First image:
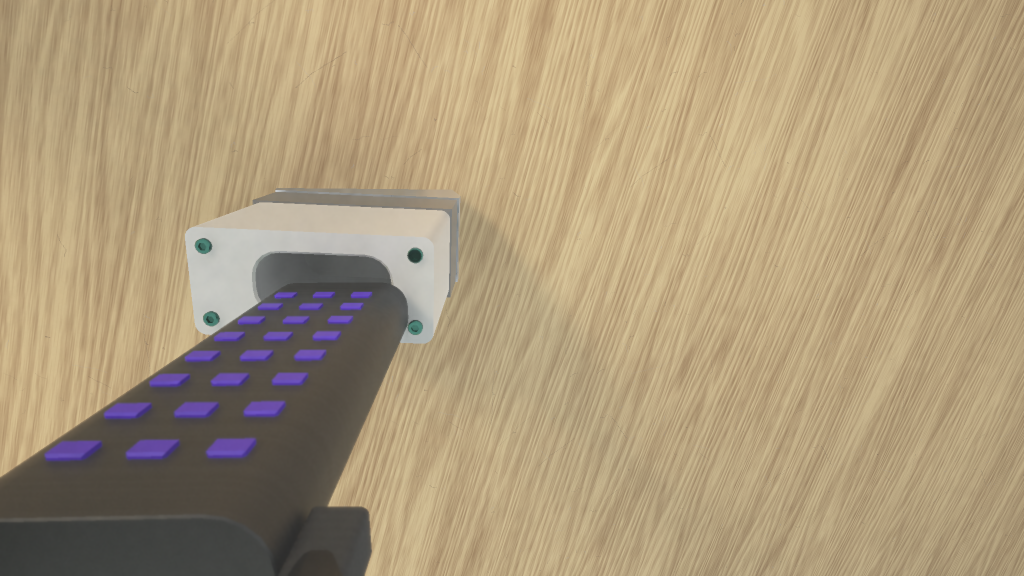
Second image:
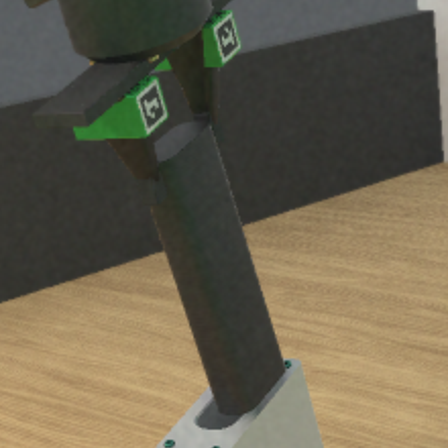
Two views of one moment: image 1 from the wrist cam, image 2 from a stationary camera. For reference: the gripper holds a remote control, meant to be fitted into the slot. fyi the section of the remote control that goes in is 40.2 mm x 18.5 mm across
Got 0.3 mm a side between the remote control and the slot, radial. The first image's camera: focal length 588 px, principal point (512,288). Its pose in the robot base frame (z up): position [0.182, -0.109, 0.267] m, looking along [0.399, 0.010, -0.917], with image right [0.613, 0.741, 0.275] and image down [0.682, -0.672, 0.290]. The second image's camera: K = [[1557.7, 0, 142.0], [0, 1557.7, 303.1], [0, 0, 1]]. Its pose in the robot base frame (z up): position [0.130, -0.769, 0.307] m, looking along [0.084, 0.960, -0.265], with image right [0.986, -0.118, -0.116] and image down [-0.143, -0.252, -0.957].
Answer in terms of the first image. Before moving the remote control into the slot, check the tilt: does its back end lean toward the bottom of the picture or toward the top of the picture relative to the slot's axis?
up
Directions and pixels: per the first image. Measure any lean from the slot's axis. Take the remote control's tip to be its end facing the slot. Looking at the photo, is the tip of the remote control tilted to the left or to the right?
To the left.
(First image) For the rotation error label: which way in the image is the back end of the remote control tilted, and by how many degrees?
Right, 2.4°
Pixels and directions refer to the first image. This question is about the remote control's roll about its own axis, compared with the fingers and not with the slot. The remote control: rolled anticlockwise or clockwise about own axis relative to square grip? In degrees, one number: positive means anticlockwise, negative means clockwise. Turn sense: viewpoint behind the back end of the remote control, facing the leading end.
+0.1
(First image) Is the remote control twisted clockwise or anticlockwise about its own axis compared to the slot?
anticlockwise
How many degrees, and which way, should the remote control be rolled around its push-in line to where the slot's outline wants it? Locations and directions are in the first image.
2.2° clockwise.
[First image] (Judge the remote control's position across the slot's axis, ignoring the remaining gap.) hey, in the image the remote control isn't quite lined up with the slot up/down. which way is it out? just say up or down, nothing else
down
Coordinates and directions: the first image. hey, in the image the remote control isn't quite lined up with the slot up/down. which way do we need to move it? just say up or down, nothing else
up
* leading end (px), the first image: (341,312)
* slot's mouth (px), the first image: (323,286)
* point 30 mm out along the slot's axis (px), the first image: (286,320)
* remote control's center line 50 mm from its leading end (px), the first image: (286,373)
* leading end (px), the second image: (252,389)
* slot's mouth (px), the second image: (232,400)
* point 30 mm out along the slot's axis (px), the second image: (215,341)
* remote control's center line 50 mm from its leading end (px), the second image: (219,286)
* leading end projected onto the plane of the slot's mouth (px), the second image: (253,393)
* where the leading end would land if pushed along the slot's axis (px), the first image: (343,310)
